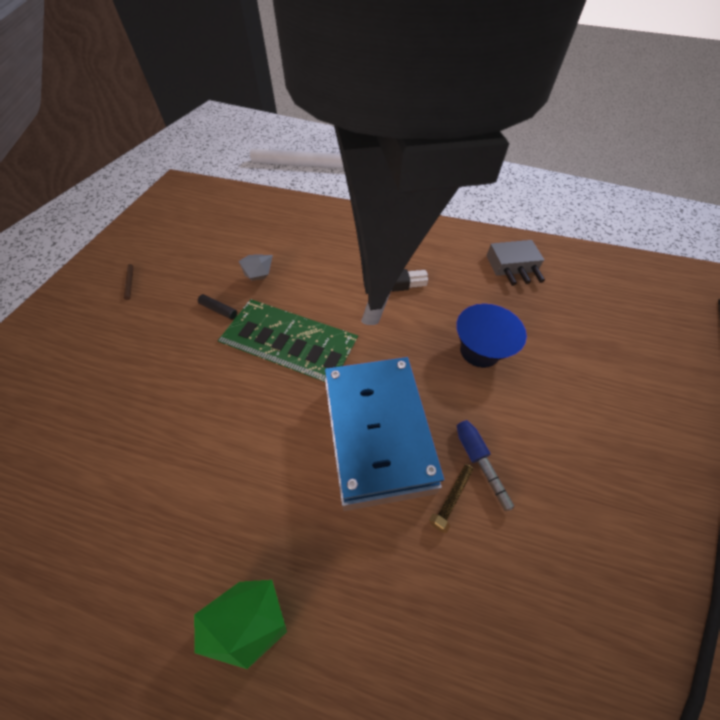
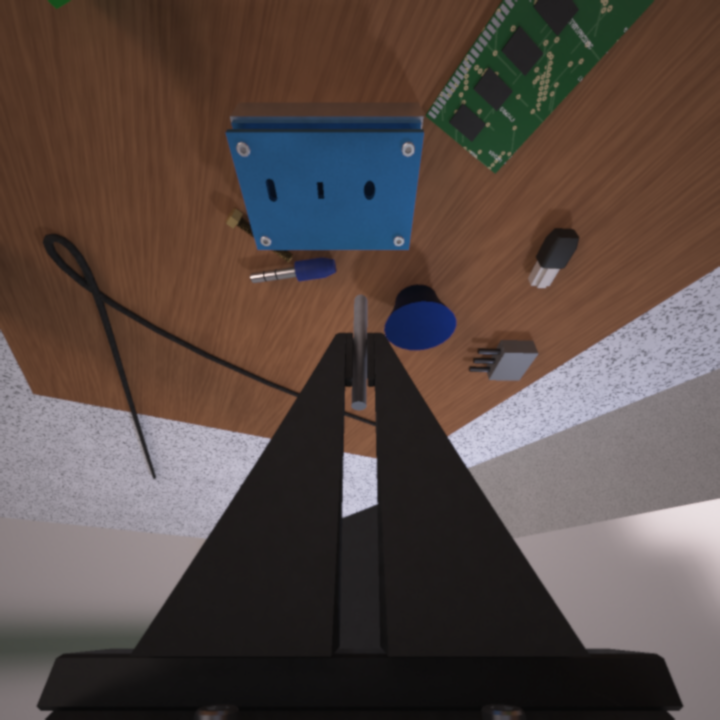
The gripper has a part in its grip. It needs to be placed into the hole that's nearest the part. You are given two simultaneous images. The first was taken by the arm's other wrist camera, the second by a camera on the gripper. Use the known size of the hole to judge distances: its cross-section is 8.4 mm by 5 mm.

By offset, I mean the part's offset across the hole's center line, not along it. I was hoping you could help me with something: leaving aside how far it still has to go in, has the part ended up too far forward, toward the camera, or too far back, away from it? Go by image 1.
forward

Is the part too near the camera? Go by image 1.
Yes

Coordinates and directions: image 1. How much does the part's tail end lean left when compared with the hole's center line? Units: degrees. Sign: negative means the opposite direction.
-12

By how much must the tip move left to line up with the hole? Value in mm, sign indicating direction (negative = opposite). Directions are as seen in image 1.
0.3

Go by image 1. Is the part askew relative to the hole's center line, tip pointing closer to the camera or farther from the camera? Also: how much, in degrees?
2° closer
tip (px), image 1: (370, 321)
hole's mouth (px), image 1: (366, 392)
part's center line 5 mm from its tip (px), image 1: (373, 313)
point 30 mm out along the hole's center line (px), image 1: (367, 365)
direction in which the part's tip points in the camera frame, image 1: [-0.21, 0.55, 0.81]
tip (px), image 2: (360, 301)
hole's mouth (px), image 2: (369, 190)
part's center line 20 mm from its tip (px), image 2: (359, 361)
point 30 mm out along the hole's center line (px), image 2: (370, 230)
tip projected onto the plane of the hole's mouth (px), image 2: (360, 189)
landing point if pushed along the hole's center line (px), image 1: (367, 398)
